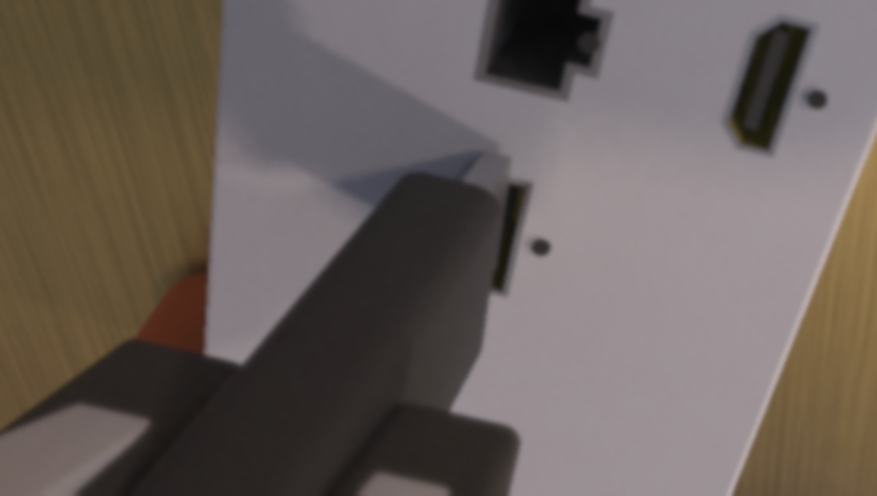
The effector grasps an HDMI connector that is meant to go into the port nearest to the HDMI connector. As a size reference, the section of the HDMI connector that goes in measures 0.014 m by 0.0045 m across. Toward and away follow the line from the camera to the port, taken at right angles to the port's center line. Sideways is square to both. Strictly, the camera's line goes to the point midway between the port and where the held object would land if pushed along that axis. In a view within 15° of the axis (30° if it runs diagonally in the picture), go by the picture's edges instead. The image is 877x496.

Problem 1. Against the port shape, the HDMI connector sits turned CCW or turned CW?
CCW

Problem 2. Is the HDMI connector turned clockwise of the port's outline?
No.

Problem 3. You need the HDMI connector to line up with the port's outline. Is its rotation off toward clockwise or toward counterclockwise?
It's off toward counterclockwise.

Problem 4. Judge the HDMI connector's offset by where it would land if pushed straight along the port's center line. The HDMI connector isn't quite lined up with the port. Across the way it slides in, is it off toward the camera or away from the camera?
toward

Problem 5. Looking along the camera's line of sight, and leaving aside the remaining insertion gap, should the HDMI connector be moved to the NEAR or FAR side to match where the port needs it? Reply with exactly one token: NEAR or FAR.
FAR

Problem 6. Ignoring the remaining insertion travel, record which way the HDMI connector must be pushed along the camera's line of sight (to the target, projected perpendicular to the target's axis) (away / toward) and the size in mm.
Away, 3 mm

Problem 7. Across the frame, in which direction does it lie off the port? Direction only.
left

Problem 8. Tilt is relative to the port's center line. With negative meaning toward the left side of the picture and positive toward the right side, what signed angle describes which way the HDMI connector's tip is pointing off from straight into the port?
+6°

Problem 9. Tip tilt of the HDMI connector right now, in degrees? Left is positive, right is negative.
-6°

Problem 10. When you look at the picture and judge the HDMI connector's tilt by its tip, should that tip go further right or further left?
The tip should go further left.
